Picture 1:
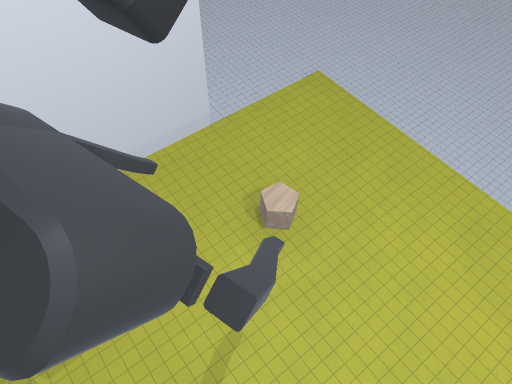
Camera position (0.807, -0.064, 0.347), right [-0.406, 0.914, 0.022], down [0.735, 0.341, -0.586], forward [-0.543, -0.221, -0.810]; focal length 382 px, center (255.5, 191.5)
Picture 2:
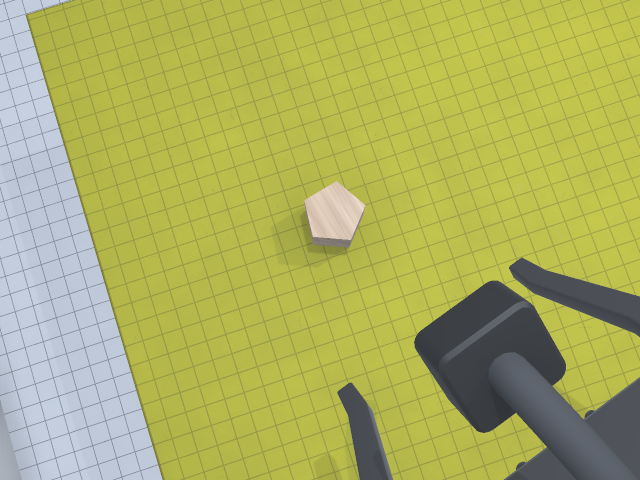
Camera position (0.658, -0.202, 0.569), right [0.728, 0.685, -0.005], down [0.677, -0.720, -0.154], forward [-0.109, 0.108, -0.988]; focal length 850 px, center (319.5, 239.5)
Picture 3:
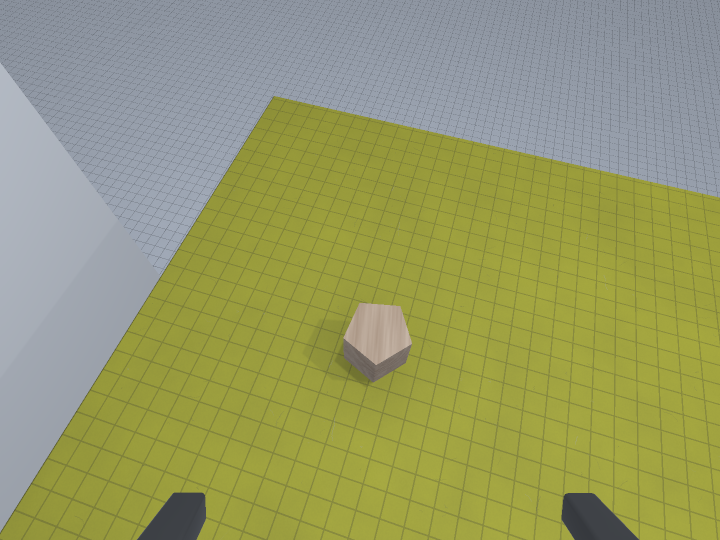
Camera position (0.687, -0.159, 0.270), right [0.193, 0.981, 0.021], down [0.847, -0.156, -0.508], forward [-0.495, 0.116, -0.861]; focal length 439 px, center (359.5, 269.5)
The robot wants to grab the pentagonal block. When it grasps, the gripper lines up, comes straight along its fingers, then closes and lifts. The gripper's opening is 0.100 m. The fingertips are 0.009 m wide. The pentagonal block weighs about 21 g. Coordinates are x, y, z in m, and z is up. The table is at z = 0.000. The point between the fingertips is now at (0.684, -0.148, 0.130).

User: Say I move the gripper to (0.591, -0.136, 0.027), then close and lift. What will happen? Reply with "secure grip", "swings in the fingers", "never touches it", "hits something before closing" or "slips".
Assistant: secure grip
